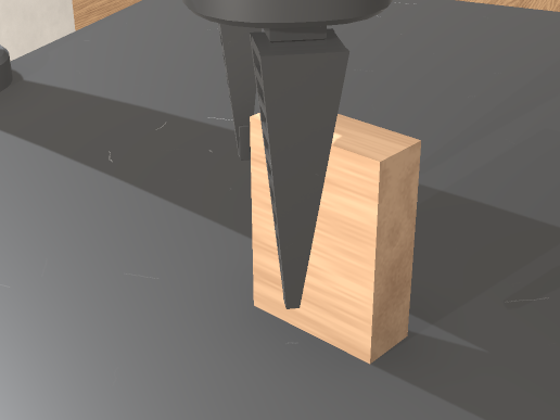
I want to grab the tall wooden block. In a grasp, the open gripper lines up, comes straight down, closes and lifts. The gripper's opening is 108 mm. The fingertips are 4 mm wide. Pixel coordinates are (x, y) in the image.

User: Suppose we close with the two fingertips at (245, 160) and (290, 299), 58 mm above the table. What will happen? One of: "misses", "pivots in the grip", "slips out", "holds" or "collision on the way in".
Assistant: slips out
